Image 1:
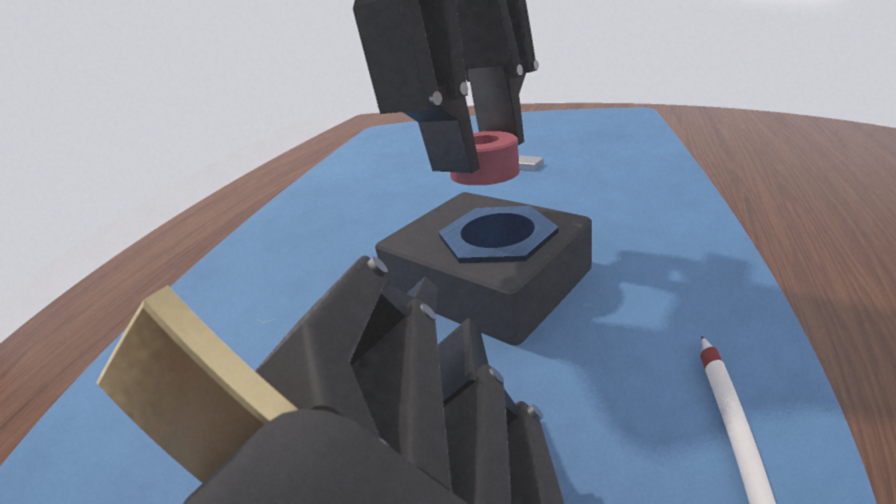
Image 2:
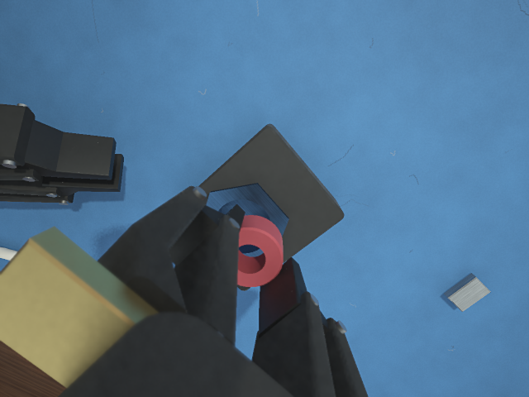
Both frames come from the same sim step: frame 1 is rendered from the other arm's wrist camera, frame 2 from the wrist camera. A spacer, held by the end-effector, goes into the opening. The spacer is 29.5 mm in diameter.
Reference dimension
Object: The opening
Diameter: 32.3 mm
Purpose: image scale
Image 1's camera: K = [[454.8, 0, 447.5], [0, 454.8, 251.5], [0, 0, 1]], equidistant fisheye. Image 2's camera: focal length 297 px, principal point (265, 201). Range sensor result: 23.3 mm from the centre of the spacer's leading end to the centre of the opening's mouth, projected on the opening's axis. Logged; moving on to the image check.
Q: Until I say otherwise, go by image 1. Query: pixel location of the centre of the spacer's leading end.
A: (484, 173)
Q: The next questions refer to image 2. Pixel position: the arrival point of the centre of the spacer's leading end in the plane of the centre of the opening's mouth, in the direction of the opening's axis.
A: (256, 225)
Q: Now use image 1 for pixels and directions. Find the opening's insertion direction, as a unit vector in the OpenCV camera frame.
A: [0.15, 0.86, 0.49]
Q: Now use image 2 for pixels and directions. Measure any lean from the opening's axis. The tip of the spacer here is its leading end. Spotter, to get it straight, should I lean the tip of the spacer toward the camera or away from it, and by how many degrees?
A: Away from the camera, 2°
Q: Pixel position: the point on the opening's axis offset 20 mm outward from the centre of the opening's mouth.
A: (237, 242)
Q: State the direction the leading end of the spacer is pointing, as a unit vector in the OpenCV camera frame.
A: [0.04, -0.33, 0.94]
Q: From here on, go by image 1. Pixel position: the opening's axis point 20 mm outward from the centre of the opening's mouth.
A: (492, 186)
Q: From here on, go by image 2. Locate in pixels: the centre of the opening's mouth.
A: (242, 227)
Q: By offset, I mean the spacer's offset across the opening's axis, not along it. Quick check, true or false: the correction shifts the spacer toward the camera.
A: False
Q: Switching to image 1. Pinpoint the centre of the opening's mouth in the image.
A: (497, 229)
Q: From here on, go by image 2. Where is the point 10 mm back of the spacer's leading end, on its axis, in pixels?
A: (250, 253)
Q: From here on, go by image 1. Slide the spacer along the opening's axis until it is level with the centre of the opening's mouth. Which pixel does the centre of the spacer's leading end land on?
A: (491, 222)
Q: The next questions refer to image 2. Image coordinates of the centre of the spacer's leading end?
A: (252, 243)
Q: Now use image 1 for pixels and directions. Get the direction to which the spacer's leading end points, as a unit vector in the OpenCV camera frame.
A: [0.12, 0.87, 0.47]
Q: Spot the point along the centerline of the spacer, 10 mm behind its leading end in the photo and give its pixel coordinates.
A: (482, 150)
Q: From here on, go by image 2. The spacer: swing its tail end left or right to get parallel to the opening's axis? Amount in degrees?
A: left, 1°
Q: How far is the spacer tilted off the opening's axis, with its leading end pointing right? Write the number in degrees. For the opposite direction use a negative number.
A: -1
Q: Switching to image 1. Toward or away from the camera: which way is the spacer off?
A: Away from the camera
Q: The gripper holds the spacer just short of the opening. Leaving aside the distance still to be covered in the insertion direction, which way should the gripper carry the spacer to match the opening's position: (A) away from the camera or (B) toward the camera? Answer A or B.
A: B
